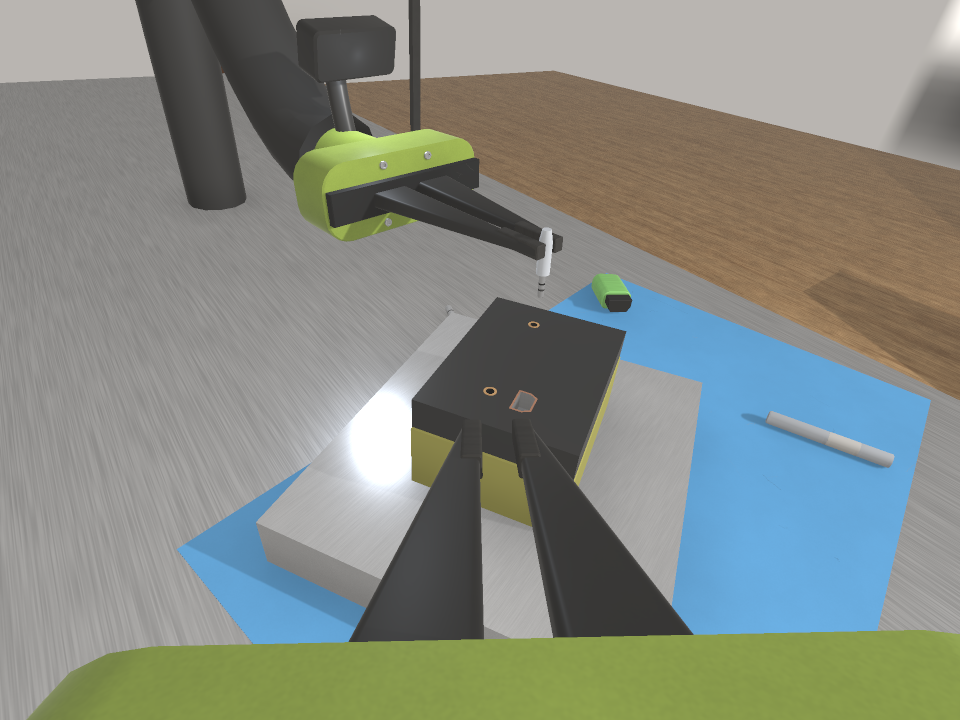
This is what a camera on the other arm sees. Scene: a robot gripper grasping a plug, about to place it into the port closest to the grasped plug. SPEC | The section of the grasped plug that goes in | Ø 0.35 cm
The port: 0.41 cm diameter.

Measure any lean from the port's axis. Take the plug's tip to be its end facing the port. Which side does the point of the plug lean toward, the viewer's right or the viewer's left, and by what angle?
The viewer's right, 2°

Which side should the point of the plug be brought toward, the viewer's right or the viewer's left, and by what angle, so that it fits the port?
The viewer's left, 2°

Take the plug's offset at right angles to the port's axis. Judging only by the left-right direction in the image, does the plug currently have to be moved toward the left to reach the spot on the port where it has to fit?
Yes

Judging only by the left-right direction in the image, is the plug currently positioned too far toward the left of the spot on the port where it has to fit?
No

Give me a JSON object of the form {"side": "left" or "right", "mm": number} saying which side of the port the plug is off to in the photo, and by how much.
{"side": "right", "mm": 1.4}
